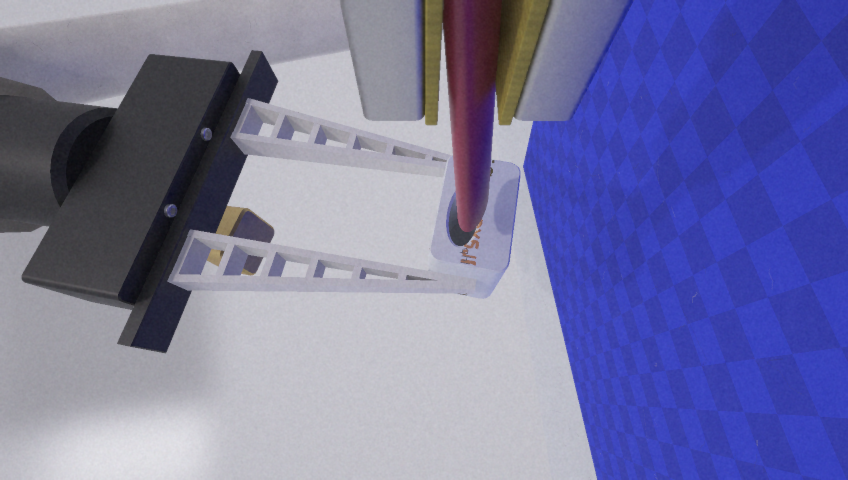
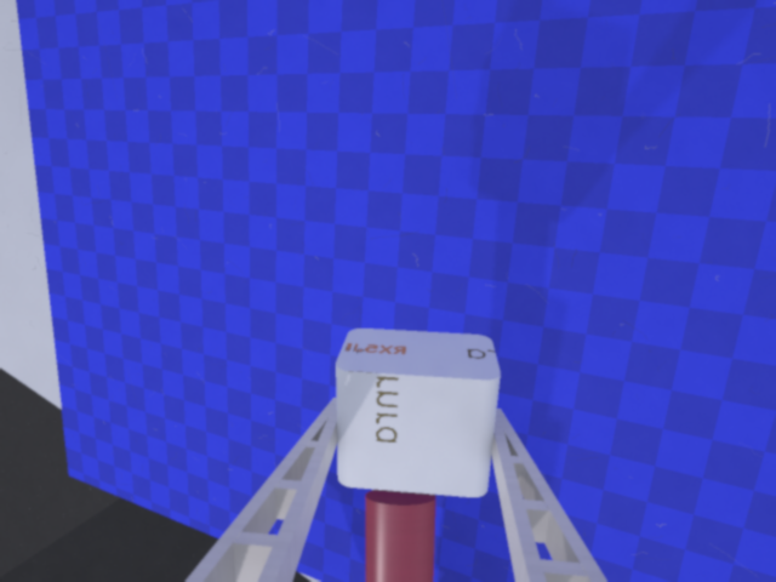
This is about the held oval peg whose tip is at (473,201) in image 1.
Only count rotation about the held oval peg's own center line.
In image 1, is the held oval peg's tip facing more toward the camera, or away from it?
away
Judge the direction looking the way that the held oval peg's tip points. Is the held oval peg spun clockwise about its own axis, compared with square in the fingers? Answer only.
yes
